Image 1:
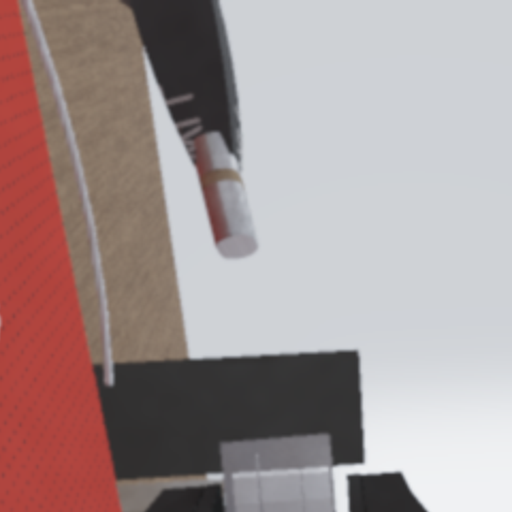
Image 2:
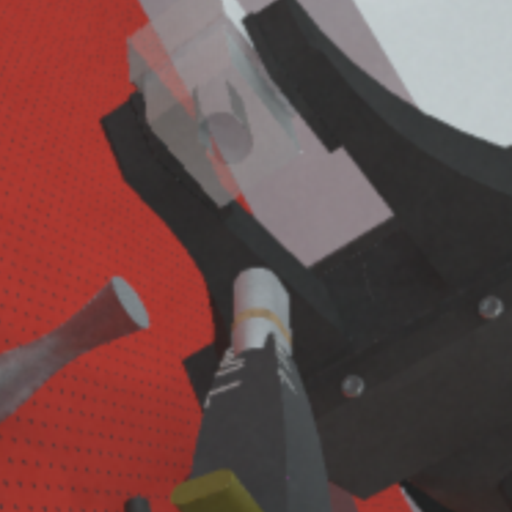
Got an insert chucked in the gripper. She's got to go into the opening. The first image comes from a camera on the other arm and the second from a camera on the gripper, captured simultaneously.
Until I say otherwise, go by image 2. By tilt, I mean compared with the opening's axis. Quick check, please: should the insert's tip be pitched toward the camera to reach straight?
No
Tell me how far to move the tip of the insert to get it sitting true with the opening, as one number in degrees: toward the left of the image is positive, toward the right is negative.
7°
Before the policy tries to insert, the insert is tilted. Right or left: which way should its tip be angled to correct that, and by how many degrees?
Left, 7 degrees
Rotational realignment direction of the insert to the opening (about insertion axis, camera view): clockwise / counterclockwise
counterclockwise
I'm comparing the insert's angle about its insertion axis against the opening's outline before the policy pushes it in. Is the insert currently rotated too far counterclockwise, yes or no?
No.
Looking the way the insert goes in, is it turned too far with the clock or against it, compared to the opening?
With it
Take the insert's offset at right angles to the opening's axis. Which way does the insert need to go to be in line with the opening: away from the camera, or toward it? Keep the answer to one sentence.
It needs to go toward the camera.
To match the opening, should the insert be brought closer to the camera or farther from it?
Closer
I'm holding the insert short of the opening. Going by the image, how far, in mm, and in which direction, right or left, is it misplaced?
0.6 mm, right
